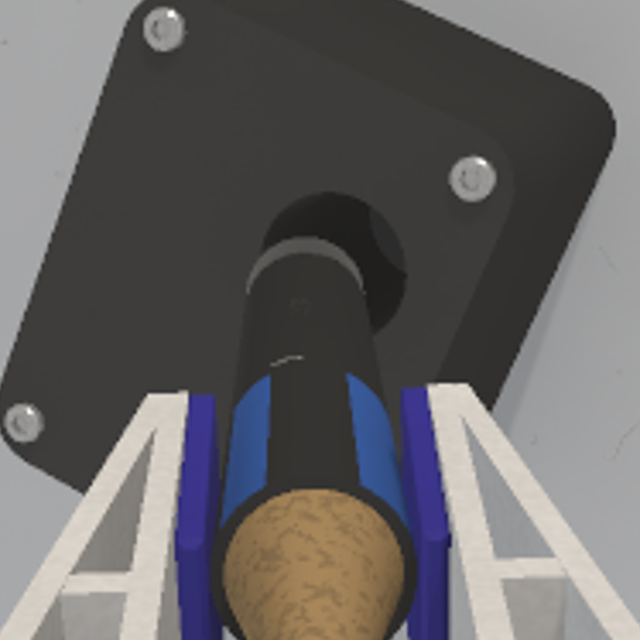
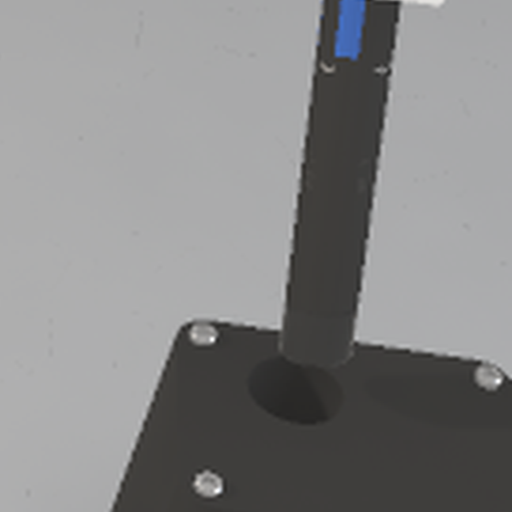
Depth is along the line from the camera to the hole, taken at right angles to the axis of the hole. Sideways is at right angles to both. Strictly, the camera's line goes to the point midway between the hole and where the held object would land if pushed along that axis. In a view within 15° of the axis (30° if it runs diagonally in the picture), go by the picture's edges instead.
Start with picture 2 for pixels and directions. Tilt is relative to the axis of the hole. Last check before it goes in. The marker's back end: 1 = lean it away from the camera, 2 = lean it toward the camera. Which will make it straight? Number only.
2
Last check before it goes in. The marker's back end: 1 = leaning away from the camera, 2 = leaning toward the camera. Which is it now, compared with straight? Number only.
1
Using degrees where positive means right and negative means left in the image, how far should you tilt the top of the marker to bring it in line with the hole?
14°
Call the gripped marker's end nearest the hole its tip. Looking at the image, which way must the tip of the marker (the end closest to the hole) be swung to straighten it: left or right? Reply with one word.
left
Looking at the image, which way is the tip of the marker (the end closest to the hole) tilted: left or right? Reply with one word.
right
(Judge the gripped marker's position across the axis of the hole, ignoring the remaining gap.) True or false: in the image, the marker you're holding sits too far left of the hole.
False
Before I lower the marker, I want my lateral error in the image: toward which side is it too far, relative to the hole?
The right.
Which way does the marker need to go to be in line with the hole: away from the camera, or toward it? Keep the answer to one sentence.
It needs to go toward the camera.
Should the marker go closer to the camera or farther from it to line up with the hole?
Closer
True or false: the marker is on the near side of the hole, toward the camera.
False
